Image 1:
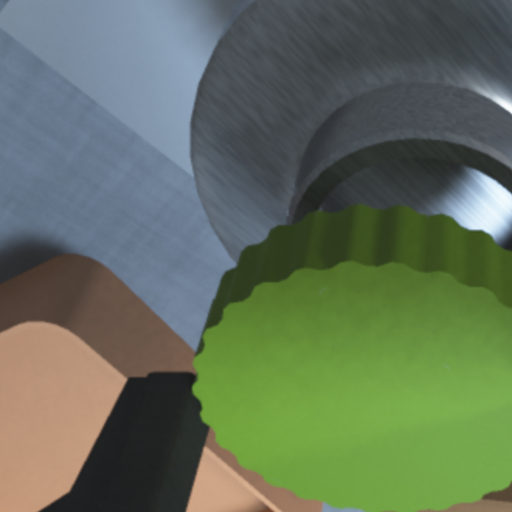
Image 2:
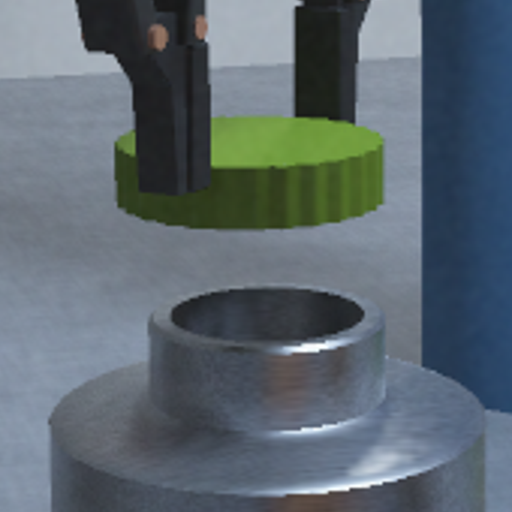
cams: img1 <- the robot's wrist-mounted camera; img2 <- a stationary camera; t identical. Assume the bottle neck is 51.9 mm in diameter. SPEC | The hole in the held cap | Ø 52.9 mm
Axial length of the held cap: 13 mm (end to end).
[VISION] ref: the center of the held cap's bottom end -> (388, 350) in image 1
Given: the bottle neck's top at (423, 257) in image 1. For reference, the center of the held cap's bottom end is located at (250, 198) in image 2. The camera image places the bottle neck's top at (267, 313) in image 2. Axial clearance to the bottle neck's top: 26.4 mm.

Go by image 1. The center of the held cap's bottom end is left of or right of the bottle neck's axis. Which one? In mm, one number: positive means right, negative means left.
-5
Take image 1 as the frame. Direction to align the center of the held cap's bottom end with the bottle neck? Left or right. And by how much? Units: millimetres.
Right, 5 mm
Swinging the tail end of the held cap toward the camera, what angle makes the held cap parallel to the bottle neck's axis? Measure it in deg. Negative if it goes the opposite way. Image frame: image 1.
0.0
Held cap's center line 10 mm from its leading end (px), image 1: (383, 394)
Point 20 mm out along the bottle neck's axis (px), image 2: (266, 223)
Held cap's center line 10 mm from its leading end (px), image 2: (250, 152)
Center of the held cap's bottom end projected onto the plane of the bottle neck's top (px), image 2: (251, 318)
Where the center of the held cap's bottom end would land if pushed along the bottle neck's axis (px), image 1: (397, 251)
